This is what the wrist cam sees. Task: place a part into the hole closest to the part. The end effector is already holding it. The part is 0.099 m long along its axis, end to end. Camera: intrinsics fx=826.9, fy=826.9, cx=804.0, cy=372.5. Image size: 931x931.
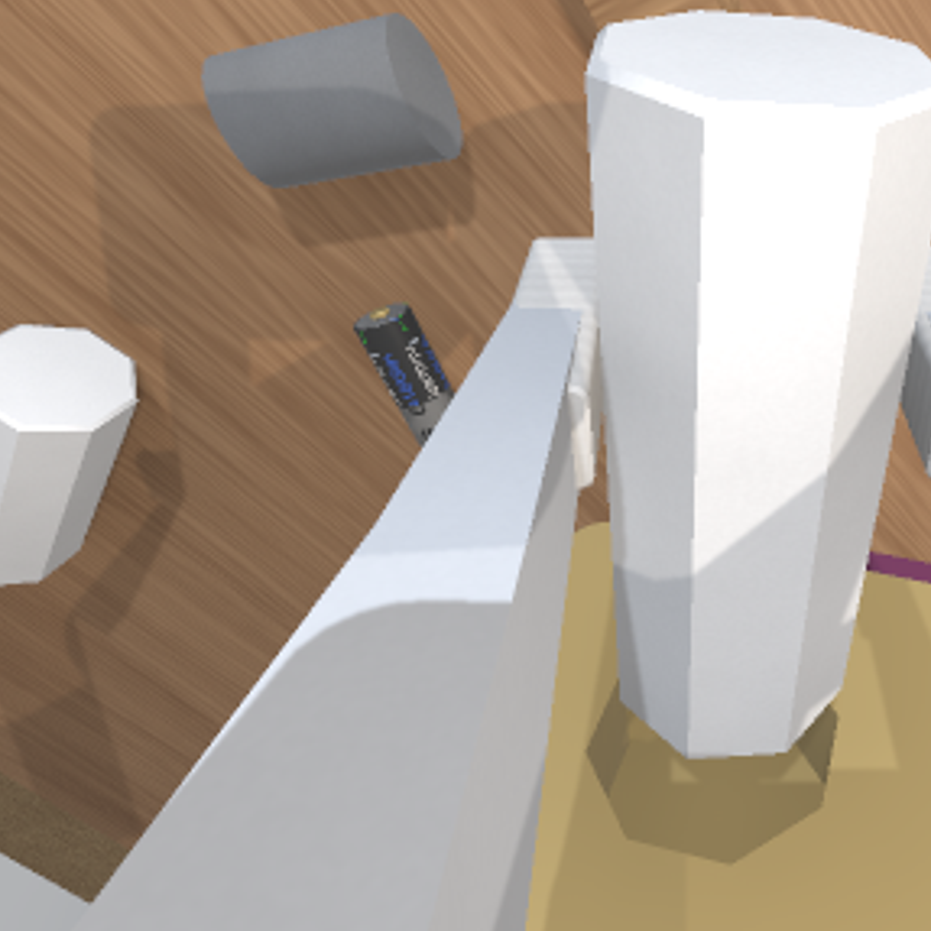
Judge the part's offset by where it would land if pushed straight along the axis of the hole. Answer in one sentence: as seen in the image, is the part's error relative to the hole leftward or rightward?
Its error is rightward.
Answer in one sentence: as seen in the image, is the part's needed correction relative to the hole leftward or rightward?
Its needed correction is leftward.
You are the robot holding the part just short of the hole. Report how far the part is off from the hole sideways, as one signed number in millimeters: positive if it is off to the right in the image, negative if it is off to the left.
+2.2 mm
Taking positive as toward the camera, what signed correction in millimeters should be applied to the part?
+3.7 mm
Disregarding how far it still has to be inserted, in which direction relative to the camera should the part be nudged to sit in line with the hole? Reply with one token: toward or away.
toward
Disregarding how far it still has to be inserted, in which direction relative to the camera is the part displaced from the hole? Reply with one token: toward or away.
away
